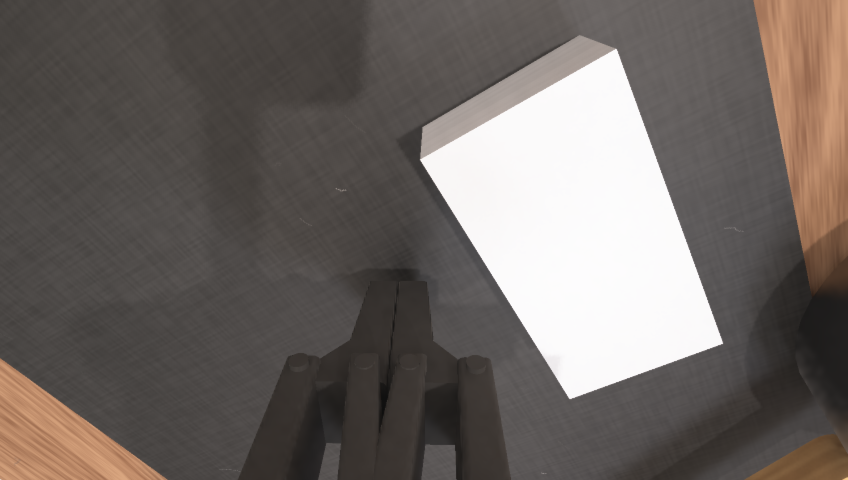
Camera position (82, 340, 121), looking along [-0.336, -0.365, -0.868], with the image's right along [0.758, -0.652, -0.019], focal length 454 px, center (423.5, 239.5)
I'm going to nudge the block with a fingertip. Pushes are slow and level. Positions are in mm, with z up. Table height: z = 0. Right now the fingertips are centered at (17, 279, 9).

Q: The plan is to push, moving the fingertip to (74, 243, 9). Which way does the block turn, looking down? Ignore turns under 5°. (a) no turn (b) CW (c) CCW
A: c

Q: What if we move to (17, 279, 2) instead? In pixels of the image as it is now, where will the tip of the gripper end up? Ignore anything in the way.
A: (401, 296)

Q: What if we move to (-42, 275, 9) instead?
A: (285, 398)
